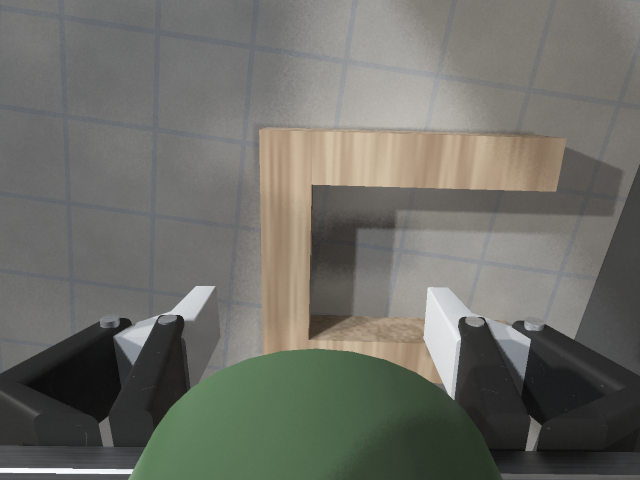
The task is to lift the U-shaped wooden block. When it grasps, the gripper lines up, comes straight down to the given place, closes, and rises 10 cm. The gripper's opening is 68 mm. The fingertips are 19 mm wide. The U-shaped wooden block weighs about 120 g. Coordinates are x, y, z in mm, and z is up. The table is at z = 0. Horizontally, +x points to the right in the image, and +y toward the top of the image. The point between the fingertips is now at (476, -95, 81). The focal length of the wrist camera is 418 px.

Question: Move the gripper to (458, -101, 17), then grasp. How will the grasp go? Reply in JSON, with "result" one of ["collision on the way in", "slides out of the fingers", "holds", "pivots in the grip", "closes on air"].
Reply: {"result": "holds"}

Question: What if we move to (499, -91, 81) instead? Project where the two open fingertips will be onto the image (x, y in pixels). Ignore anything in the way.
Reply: (289, 301) and (499, 302)

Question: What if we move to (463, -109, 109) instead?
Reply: (150, 404) and (396, 406)
